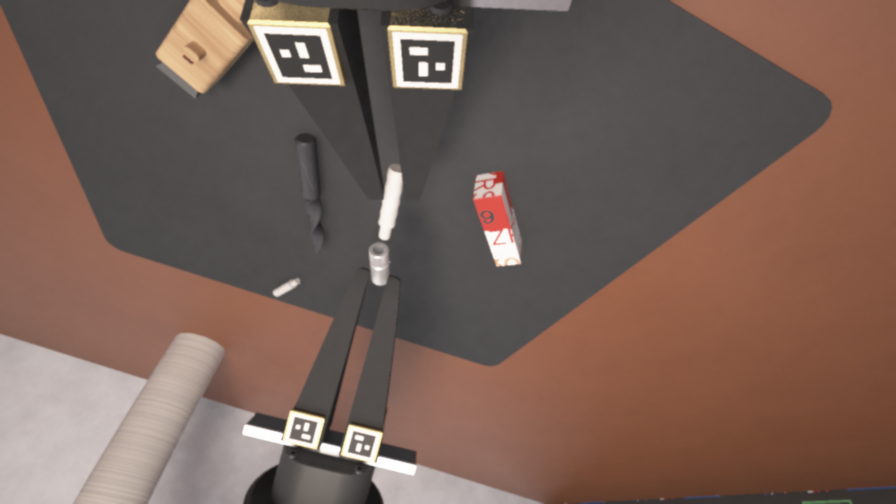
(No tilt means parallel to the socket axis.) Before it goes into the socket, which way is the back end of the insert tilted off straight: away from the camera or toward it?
The back end is tilted 11° away from the camera.
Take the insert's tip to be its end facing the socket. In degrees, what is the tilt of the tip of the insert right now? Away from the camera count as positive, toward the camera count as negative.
-11°
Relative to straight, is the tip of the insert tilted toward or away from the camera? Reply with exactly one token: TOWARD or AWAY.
TOWARD
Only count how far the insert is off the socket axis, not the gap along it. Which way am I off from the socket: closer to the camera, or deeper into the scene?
Deeper into the scene.
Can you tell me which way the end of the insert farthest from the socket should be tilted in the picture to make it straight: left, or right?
Left
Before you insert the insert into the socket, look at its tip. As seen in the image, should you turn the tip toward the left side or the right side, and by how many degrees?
The right side, 11 degrees
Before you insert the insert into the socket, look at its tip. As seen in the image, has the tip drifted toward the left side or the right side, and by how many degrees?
The left side, 11 degrees
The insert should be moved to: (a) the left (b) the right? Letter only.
a
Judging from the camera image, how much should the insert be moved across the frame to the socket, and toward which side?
2.9 mm toward the left
